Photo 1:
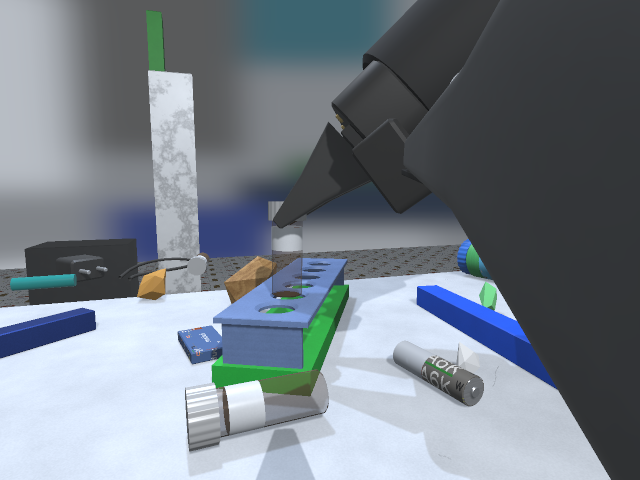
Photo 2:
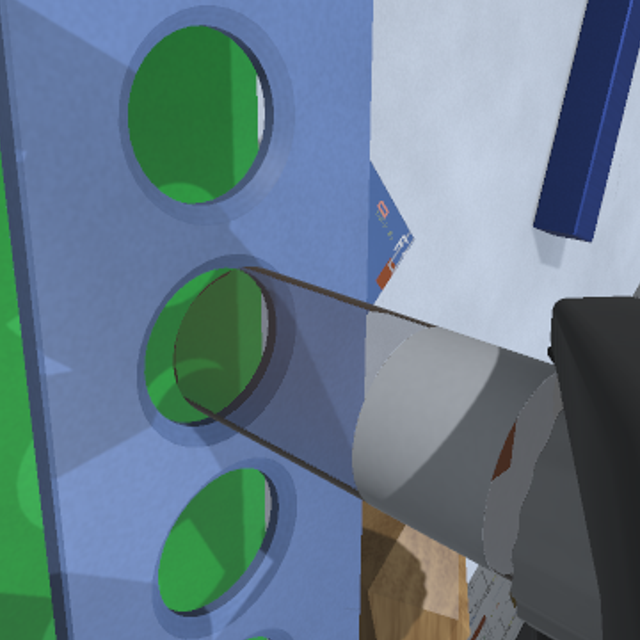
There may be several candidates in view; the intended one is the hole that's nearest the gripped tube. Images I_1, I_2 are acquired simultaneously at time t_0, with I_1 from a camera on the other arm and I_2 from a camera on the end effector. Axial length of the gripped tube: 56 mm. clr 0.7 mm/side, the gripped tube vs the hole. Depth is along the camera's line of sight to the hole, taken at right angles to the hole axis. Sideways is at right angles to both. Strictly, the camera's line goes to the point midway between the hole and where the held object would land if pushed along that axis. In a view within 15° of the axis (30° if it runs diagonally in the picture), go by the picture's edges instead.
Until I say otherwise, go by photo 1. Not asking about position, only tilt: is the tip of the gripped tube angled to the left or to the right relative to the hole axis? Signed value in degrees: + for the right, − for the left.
-1
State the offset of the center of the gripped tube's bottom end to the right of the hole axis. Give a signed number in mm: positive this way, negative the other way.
-1.4
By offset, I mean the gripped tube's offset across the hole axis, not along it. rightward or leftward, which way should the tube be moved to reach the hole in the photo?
rightward
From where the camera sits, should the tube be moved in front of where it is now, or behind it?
behind
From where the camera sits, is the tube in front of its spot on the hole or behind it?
in front
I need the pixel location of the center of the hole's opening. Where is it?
[289, 294]
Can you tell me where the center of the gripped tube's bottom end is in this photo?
[286, 294]
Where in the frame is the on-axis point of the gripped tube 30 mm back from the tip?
[287, 245]
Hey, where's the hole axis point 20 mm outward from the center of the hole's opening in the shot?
[288, 261]
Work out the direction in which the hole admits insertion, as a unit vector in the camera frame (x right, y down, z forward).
[0.01, 0.99, 0.11]
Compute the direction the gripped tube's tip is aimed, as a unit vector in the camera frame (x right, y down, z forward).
[-0.01, 1.00, 0.10]
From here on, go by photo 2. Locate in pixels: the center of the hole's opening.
[224, 351]
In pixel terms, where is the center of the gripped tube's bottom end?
[233, 338]
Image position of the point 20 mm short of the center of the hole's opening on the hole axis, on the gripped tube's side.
[351, 403]
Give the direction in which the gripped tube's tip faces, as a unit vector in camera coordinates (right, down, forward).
[-0.79, -0.21, 0.58]
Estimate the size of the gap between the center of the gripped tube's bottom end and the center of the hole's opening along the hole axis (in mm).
0.3 mm
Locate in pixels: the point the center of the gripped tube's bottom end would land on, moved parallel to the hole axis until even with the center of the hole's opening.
[232, 337]
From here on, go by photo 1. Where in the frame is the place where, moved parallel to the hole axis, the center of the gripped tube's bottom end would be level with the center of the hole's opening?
[286, 294]
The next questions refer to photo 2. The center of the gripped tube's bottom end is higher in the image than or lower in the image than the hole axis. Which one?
higher
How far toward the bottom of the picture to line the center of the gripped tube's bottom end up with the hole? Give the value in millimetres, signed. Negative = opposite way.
+1.7
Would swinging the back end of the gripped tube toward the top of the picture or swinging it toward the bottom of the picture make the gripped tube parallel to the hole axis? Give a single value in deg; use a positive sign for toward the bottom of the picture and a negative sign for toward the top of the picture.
-1
